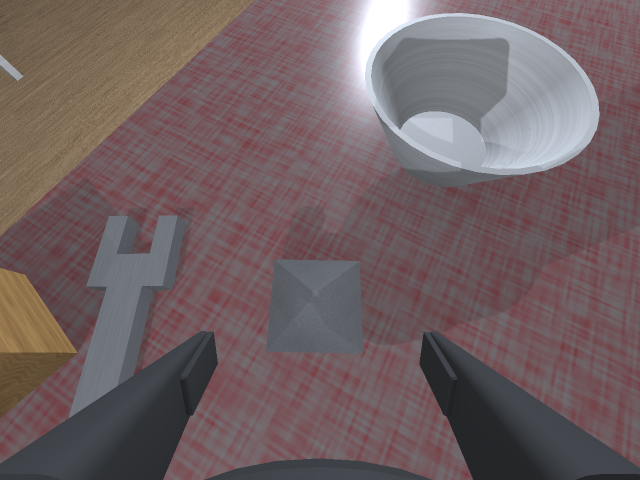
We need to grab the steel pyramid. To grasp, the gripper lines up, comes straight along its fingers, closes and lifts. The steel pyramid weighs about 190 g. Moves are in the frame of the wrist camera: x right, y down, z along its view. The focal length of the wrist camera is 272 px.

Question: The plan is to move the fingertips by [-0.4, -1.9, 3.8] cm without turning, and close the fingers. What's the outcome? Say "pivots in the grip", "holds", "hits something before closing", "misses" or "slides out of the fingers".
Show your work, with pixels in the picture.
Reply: Open fingertips: [236, 281] and [386, 282]
Their height above the table: 1.9 cm
Way in: clear.
The fingers overlap it by 1.2 cm from their tips.
They meet a corner or a slope.
That's too steep for friction to hold.
Answer: slides out of the fingers
